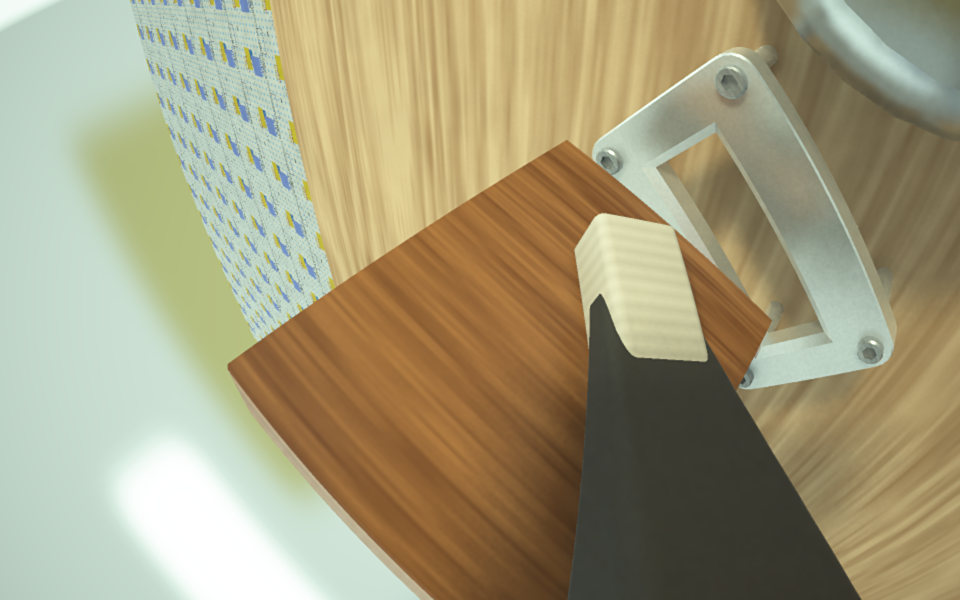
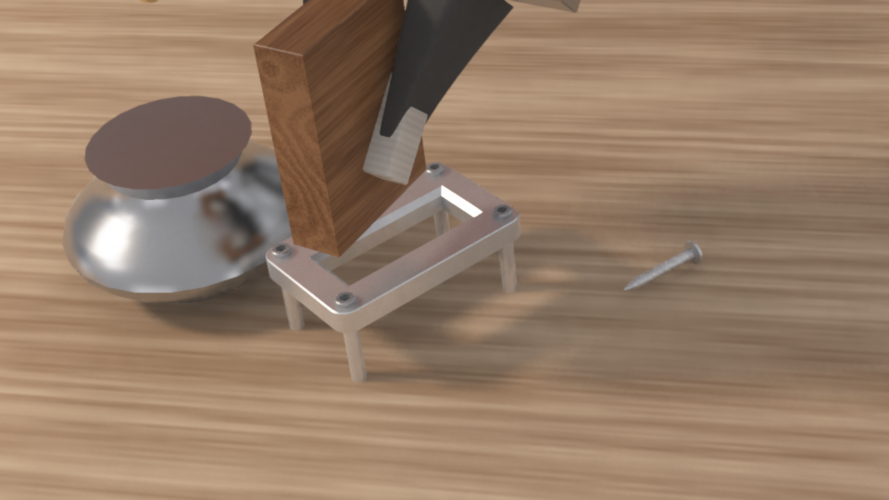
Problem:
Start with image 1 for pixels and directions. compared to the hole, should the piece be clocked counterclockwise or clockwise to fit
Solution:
clockwise
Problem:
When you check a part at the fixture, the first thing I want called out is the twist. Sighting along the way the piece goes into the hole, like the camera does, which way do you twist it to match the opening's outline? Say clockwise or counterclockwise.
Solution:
clockwise
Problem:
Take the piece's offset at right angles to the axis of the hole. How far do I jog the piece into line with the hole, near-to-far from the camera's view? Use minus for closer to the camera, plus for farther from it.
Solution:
+1 mm
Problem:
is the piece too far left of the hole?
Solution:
yes
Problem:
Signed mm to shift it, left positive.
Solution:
-15 mm
